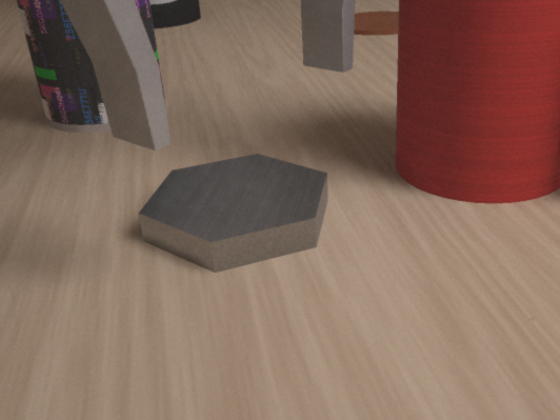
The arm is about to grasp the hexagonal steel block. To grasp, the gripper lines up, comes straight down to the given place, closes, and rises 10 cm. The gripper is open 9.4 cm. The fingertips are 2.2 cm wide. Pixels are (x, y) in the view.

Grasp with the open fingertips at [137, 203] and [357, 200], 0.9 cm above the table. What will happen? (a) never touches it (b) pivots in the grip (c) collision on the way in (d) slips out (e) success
e
